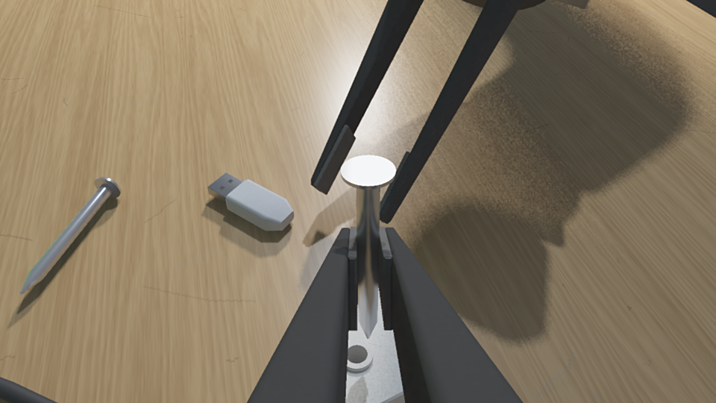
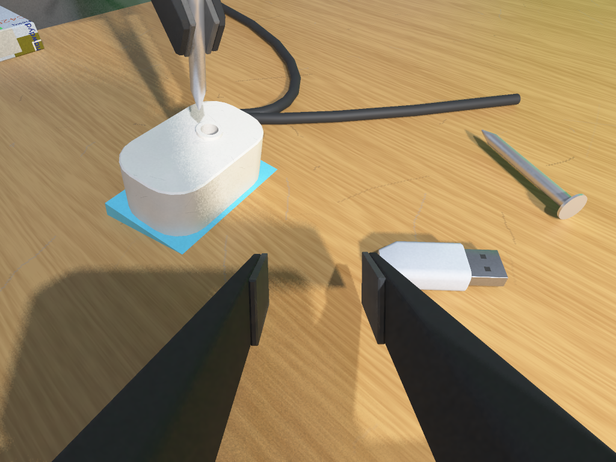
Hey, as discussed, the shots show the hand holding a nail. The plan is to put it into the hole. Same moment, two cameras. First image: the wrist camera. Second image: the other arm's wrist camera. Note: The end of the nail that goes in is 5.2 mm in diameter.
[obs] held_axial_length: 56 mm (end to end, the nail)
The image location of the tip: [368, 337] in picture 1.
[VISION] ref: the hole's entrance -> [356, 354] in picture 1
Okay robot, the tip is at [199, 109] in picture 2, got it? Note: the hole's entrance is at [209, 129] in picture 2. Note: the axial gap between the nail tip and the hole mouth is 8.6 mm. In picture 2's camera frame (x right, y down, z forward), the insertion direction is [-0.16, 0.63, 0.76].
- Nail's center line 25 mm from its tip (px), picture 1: [368, 274]
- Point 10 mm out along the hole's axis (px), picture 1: [355, 332]
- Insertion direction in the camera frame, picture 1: [0.02, 0.80, 0.60]
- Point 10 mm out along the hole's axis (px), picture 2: [209, 105]
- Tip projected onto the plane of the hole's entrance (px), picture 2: [199, 129]
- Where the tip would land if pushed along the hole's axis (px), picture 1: [368, 356]

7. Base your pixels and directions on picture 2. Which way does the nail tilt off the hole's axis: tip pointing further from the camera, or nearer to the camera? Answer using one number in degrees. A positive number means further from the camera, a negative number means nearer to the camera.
0

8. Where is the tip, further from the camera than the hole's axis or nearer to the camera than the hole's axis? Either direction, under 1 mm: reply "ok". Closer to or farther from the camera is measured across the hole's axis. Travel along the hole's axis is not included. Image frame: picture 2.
ok

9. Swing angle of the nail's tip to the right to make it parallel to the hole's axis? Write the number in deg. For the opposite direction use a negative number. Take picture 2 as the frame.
0
